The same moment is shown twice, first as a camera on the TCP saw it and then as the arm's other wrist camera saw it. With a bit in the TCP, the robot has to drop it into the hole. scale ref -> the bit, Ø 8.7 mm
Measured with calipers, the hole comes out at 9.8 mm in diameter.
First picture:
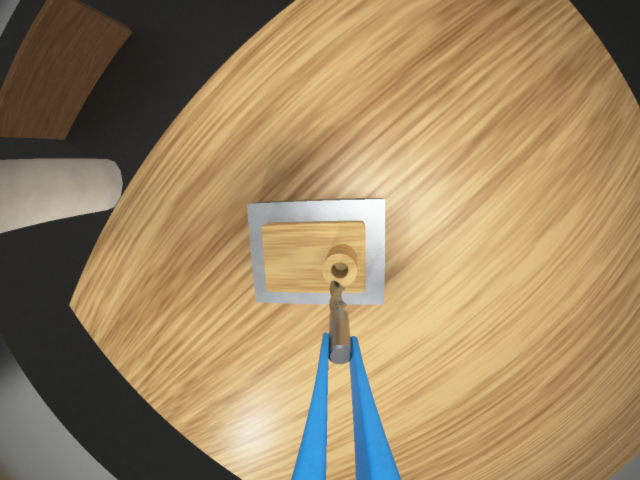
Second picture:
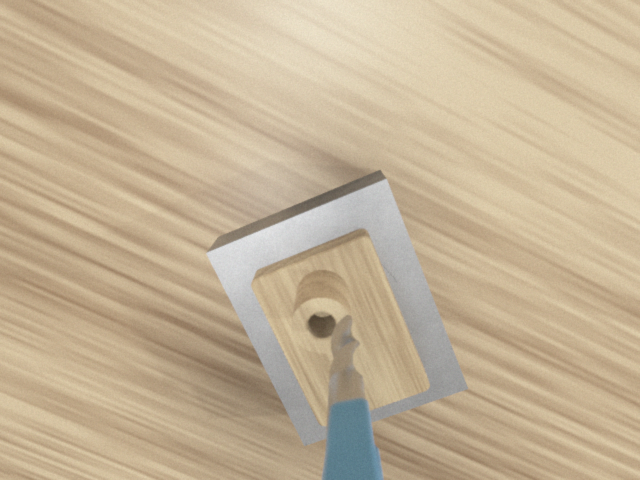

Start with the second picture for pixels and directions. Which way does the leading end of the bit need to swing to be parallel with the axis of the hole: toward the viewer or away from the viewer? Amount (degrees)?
4.9° toward
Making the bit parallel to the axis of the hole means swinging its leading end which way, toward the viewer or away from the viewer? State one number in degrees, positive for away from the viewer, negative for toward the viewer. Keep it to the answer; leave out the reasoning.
-4.9
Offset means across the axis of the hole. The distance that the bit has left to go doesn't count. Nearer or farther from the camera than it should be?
nearer
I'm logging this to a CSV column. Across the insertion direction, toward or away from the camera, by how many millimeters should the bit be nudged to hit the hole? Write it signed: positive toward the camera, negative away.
-1.7
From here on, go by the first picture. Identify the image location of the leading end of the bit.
[337, 285]
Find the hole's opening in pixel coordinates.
[339, 270]
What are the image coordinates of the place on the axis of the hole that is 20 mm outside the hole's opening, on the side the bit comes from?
[337, 282]
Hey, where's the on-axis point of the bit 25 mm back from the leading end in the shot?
[338, 303]
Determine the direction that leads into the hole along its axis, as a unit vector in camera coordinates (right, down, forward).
[0.13, -0.19, 0.97]
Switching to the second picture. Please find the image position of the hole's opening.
[321, 326]
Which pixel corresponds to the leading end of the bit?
[345, 326]
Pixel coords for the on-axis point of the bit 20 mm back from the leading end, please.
[345, 352]
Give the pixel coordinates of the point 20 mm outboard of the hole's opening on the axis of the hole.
[321, 356]
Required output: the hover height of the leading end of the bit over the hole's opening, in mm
4.3
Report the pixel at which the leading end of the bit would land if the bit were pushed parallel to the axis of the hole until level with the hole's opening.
[344, 321]
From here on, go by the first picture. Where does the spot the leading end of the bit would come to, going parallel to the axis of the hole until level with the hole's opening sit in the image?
[337, 283]
